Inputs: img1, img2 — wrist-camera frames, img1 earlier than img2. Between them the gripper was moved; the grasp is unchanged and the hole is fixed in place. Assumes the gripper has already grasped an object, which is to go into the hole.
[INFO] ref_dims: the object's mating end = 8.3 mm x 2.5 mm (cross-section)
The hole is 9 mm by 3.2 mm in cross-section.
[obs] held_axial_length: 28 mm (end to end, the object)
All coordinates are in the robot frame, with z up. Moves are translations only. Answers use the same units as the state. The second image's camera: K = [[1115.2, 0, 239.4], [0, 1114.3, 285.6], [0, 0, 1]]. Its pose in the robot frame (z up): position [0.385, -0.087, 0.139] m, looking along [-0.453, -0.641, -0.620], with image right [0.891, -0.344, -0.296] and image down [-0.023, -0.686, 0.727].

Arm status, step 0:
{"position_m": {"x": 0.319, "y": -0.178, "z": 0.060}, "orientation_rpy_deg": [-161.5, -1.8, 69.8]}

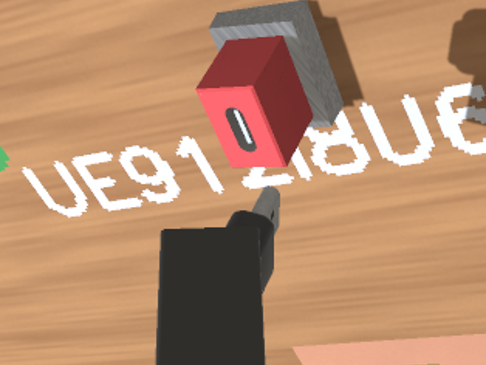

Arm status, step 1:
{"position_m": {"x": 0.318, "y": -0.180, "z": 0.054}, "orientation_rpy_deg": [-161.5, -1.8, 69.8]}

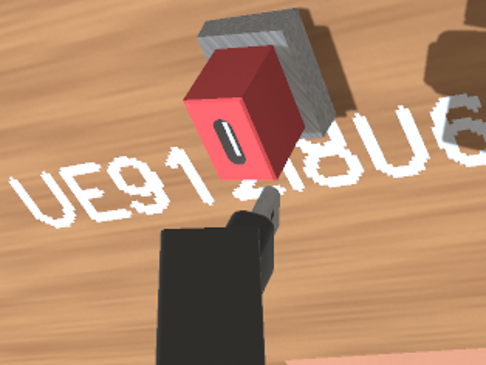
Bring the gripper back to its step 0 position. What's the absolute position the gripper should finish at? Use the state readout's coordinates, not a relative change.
{"x": 0.319, "y": -0.178, "z": 0.060}
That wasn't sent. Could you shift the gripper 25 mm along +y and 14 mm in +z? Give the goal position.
{"x": 0.318, "y": -0.155, "z": 0.068}
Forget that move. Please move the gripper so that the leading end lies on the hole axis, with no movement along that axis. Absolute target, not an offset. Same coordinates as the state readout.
{"x": 0.305, "y": -0.180, "z": 0.053}
